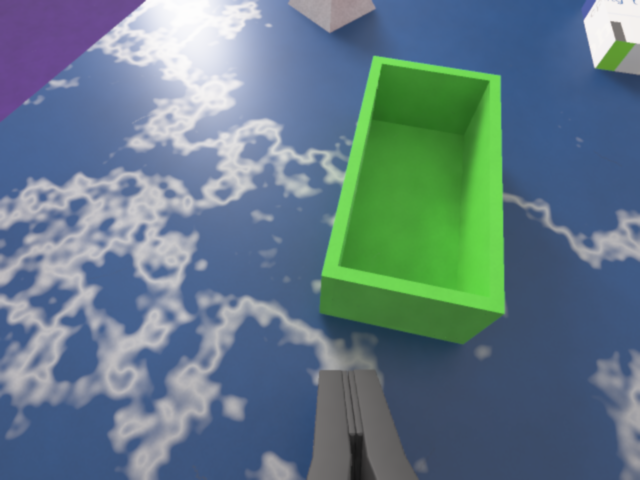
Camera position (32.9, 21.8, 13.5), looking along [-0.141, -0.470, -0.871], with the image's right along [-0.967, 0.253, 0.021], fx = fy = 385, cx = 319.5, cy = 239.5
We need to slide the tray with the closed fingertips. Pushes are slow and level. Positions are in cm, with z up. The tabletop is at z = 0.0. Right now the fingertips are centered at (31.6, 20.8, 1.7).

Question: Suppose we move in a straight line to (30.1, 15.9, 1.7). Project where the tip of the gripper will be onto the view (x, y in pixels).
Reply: (347, 244)

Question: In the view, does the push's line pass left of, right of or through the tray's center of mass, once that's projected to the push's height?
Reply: Left of it

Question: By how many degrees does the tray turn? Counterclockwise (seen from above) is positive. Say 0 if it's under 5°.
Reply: -11

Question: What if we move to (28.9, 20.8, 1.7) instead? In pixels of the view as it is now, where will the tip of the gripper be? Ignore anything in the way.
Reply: (432, 378)

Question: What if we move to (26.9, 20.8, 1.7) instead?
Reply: (494, 361)

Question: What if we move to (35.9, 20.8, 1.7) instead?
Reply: (192, 446)
